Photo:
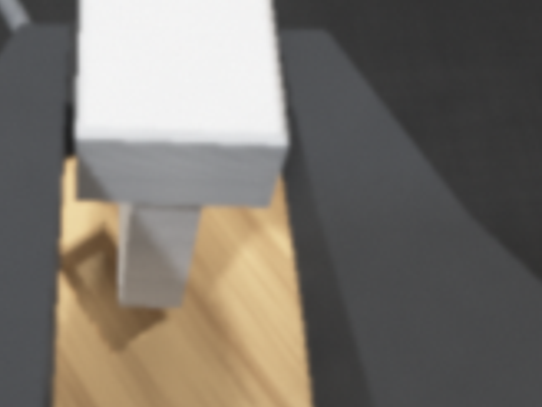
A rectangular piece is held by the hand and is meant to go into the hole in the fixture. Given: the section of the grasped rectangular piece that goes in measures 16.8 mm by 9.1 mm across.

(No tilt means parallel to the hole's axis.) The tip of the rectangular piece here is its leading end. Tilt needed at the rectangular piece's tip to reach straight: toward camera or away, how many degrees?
Away, 5°
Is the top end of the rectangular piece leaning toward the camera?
No
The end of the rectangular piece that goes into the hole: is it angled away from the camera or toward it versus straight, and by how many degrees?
Toward the camera, 5°
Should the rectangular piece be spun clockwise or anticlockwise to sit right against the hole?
anticlockwise
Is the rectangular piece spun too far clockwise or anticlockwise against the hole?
clockwise
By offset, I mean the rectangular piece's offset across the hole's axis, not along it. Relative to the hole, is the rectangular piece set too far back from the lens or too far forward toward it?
Too far back from the lens, 2.0 mm.
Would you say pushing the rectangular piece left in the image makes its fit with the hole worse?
No
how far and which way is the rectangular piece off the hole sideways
5.6 mm right
